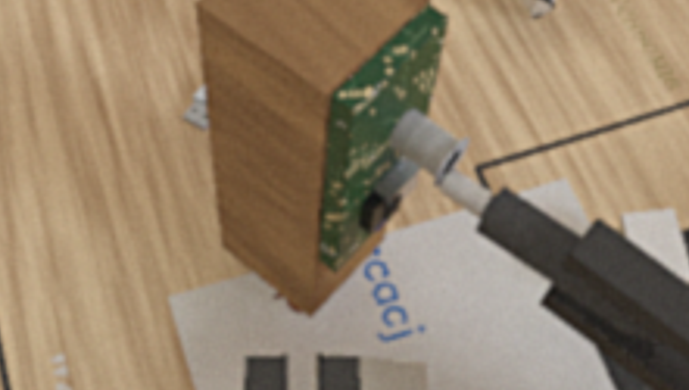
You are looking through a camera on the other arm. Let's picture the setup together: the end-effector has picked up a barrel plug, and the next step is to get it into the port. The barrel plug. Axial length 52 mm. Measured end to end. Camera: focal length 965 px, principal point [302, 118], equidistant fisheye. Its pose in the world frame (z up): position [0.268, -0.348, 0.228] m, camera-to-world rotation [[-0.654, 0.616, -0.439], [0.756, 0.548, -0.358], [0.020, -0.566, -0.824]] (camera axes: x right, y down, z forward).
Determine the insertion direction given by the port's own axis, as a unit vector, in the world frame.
[0.00, -1.00, 0.00]

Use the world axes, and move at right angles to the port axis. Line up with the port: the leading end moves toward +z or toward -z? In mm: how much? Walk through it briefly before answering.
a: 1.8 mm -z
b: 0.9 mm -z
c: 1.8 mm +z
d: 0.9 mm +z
Move toward the bottom of the picture ≈ -3.4 mm, along [0.86, 0.00, -0.51]
Move further from the camera ≈ -0.1 mm, along [-0.51, 0.00, -0.86]
z: -3.4 × -0.51 + -0.1 × -0.86 = 1.8 mm
=> c

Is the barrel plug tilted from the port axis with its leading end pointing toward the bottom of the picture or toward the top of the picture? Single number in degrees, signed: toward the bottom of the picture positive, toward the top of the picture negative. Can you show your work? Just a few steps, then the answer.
Leading end at [444, 178]
20 mm back along its center line: [529, 234]
If it were straight, that would be at [527, 237]
The difference has a component of 3.5 px toward the top of the picture
At about 5.29 px/mm, that's 3.5 / 5.29 = 0.7 mm
Its rear end leans asin(0.7 / 20) = 2° that way, so its leading end points toward the bottom of the picture
=> 2

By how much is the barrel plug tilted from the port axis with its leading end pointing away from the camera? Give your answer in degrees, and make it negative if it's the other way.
1

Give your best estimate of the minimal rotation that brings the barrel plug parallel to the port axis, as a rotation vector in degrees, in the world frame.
[-2, 0, -1]
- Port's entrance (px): [451, 161]
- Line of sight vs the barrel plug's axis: 77°

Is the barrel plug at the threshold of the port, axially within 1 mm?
Yes
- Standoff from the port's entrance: 0.7 mm
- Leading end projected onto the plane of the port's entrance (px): [441, 176]
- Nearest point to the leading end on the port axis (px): [454, 163]
